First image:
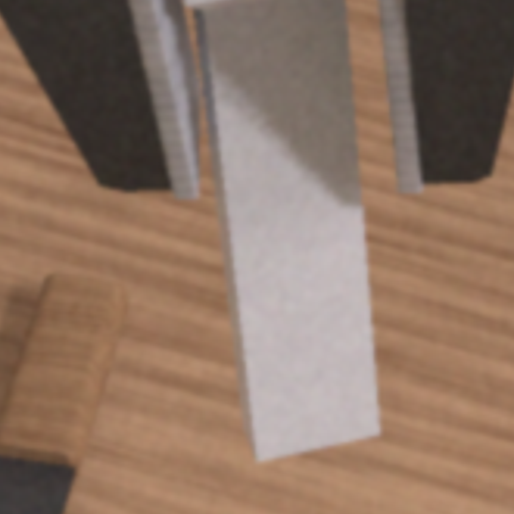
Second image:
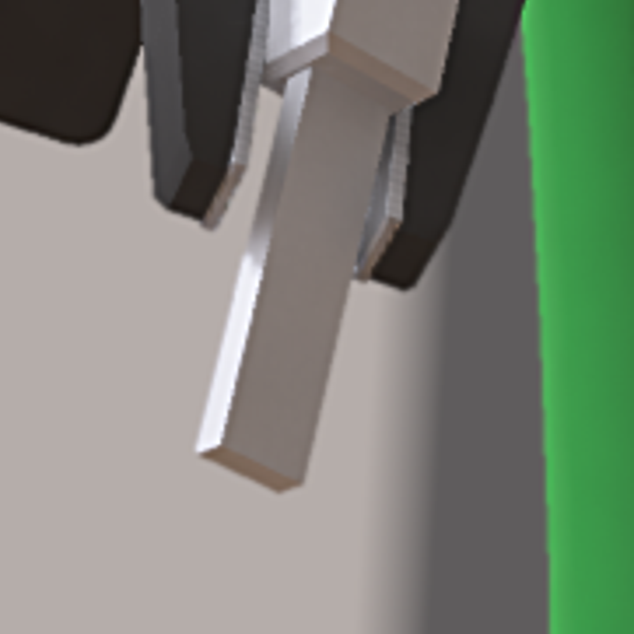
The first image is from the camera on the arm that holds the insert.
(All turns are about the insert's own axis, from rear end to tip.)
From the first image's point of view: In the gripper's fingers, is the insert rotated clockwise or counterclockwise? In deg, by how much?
18 degrees counterclockwise
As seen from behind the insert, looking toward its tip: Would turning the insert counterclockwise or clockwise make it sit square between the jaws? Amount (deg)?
18 degrees clockwise
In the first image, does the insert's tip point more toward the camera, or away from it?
away
